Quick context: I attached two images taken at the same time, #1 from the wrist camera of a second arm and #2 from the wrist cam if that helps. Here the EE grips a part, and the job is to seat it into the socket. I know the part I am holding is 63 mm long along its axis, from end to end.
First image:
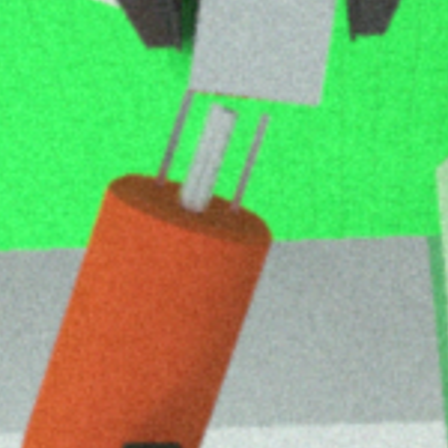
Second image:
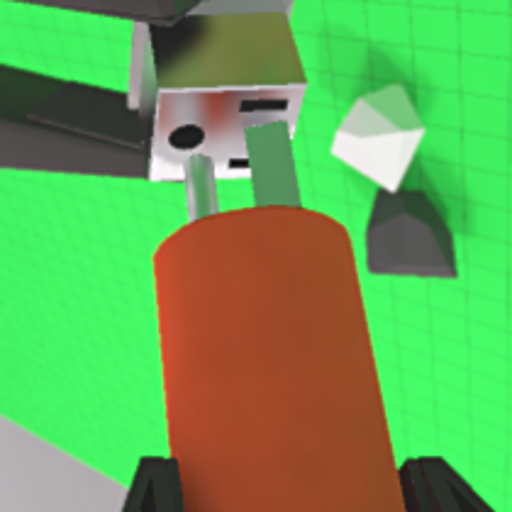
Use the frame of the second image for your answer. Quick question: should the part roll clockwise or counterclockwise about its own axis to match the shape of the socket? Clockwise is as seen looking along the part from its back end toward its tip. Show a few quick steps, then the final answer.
Across its tip, its midline runs from [182, 163] to [289, 144]
Matched to the socket, that would run from [182, 155] to [288, 152]
So it's rolled about 16° counterclockwise
Answer: Clockwise

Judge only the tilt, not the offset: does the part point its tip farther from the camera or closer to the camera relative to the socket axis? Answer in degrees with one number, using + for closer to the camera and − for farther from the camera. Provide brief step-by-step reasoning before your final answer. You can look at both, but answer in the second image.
Tip at [235, 153]
50 mm back along its center line: [280, 472]
If it were straight, that would be at [299, 445]
The difference has a component of 30.8 px farther from the camera
At about 3.49 px/mm, that's 30.8 / 3.49 = 8.8 mm
Its back end leans asin(8.8 / 50) = 10° that way, so its tip points closer to the camera
Answer: 10

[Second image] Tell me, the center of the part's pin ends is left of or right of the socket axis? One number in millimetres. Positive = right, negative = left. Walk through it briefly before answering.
Tip at [235, 153], socket at [224, 136]
Gap along the axis ≈ 3.0 mm
Pushed straight in, it lands at [232, 140]
Its miss has a component of 7.2 px right
Scale that way ≈ 6.56 px/mm
Offset = 7.2 / 6.56 = 1.1 mm
Answer: 1.1

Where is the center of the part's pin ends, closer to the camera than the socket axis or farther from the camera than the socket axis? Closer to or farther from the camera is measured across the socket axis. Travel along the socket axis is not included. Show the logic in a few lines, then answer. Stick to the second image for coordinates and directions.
The second image: tip at [235, 153], socket at [224, 136]
The first image: tip at [227, 102], socket at [238, 86]
Let g be the gap along the axis, d the offset away from the second image's camera, and s the offset to the right in the second image
s ≈ 1.1 mm
In the second image it looks 3.0 mm out along the axis: 0.72 g + 0.7 d = 3.0
In the first image it looks -1.3 mm across the axis (right is positive): -1.0 d + 0.05 s = -1.3
Solving: g = 2.8 mm, d = 1.4 mm
Answer: Farther
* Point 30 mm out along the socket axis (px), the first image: [211, 270]
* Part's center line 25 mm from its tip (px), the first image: [177, 250]
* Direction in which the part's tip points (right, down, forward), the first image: [0.32, -0.94, -0.08]
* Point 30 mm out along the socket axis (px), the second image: [257, 290]
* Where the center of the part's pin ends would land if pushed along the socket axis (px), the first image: [230, 84]
